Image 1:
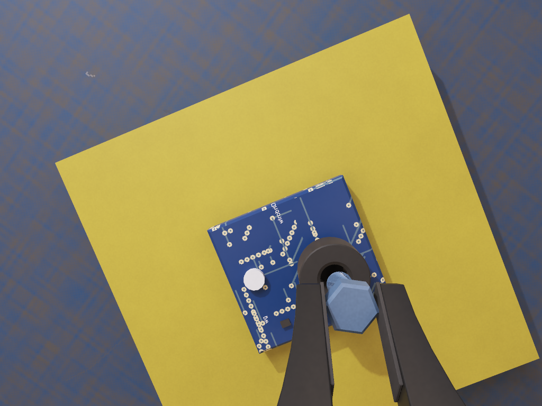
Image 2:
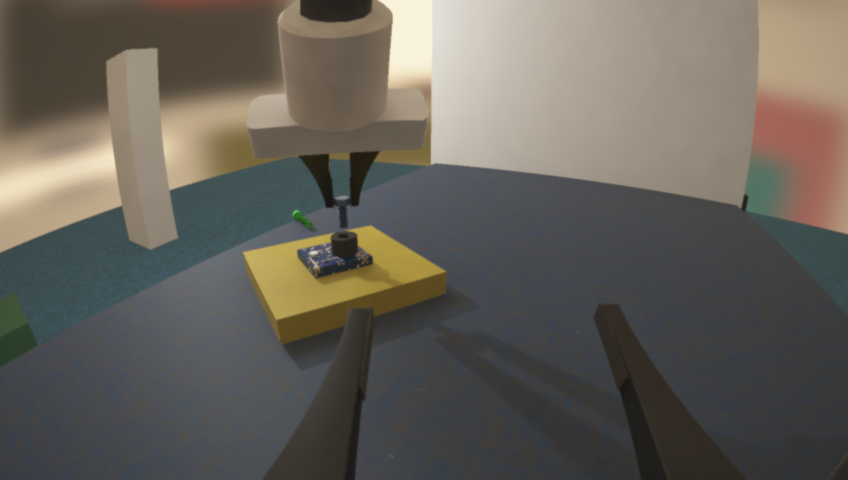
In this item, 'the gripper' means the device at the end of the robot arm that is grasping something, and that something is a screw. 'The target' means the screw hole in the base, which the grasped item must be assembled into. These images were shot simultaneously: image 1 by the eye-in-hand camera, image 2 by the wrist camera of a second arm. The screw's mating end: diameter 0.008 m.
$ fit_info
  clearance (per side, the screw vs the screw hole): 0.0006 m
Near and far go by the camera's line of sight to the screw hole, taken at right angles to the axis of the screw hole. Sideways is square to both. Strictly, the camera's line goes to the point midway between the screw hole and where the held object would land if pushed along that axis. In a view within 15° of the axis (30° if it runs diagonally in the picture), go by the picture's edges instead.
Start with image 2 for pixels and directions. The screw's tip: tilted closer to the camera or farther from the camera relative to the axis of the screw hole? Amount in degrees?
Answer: 0°

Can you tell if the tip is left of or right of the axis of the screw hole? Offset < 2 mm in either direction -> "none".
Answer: none
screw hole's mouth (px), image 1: (335,279)
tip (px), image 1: (339,283)
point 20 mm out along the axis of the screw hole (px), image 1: (343,296)
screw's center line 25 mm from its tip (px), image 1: (352,308)
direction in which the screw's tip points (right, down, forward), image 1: [0.02, -0.08, 1.00]
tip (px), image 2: (343,227)
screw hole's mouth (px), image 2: (343,235)
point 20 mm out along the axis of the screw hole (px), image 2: (342,213)
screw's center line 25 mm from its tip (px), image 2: (341,198)
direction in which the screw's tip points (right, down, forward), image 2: [0.00, 0.93, 0.36]
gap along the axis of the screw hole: 7.4 mm
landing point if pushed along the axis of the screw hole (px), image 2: (344,235)
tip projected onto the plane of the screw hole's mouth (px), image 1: (335,277)

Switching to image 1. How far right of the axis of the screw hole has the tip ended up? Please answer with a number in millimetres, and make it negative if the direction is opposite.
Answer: +0.5

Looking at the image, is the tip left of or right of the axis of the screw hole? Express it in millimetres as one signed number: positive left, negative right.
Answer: -0.5
